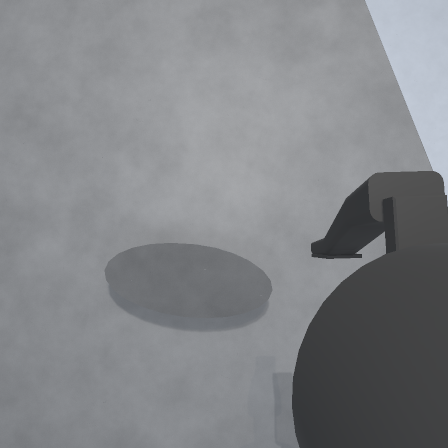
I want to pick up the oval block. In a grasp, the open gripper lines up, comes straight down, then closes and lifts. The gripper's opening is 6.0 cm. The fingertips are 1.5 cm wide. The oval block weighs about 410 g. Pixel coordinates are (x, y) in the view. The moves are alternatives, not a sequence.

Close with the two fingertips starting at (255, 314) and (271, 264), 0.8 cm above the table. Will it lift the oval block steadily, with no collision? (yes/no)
no

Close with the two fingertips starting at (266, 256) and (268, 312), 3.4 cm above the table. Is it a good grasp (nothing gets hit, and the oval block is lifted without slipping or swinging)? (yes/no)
no
